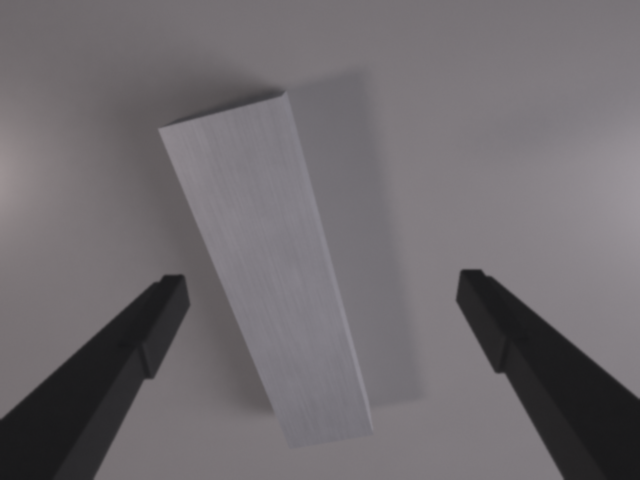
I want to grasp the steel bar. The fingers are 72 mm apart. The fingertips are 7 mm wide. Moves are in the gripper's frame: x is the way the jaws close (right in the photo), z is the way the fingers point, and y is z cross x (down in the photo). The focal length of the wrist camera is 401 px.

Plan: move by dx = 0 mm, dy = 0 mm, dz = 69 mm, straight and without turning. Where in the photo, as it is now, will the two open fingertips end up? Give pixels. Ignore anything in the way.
(235, 201) and (406, 198)

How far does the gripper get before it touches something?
About 52 mm
